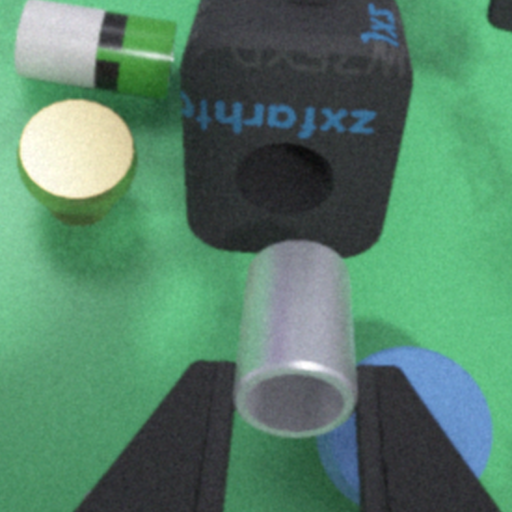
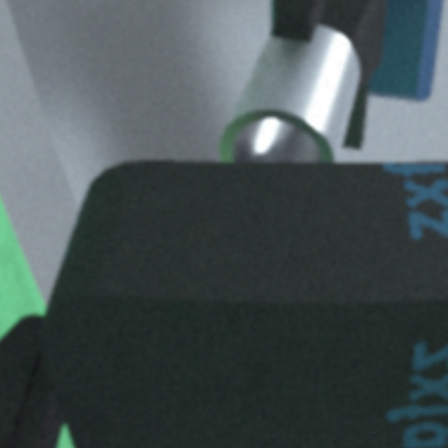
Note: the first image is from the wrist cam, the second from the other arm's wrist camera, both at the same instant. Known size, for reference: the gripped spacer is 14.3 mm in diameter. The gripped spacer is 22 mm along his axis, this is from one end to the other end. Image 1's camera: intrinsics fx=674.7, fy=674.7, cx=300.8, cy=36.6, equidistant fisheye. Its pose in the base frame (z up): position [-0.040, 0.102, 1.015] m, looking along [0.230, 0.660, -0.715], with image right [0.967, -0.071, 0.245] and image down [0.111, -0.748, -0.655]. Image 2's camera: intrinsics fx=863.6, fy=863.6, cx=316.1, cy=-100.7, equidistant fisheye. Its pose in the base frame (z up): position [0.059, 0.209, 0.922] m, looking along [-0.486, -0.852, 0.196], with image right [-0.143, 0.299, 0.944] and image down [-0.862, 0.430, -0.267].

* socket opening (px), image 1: [284, 180]
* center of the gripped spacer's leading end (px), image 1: [298, 280]
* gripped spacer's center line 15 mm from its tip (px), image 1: [296, 359]
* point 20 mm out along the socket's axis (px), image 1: [279, 279]
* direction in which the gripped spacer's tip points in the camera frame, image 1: [0.01, -0.35, 0.94]
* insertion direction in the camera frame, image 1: [0.02, -0.51, 0.86]
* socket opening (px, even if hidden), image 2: [288, 281]
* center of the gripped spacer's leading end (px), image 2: [276, 158]
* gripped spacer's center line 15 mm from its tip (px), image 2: [300, 93]
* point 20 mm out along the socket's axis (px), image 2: [293, 167]
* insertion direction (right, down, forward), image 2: [0.00, 0.34, -0.94]
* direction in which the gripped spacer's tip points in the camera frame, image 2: [-0.17, 0.33, -0.93]
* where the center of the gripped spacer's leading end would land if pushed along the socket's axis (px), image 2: [269, 263]
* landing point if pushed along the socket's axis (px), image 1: [300, 190]

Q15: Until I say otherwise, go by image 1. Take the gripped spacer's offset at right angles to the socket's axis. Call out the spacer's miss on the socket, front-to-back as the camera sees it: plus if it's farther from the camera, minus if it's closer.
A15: +2.0 mm

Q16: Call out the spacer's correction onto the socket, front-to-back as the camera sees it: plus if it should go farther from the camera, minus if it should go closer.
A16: -2.0 mm

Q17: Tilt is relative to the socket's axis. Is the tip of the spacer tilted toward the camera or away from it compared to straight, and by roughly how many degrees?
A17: Away from the camera, 10°

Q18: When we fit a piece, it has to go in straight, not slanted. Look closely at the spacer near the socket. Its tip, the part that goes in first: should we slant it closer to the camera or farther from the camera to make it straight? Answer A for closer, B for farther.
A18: A
